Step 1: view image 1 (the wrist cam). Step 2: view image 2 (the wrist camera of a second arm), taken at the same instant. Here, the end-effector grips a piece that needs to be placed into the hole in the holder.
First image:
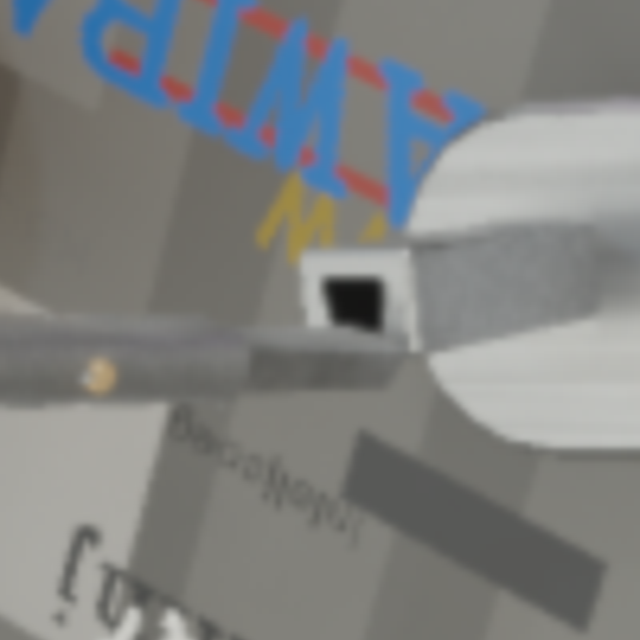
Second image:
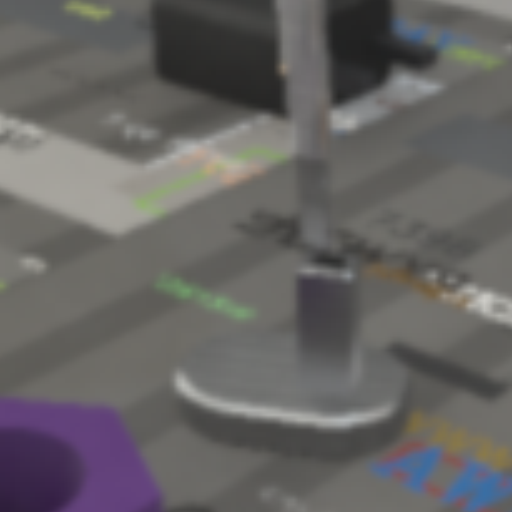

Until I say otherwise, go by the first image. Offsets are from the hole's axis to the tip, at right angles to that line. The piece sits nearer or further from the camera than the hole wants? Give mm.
Nearer, 2 mm.
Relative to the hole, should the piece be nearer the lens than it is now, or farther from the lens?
Farther
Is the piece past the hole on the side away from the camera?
No
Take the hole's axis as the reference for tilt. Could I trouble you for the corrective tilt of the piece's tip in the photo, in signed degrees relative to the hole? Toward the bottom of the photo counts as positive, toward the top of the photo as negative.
-8°
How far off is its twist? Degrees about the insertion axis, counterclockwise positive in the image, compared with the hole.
-17
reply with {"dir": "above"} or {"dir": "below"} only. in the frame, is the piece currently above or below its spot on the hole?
{"dir": "below"}
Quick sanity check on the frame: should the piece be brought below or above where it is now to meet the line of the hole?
Above
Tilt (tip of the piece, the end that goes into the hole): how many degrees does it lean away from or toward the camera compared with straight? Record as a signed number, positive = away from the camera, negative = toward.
4°
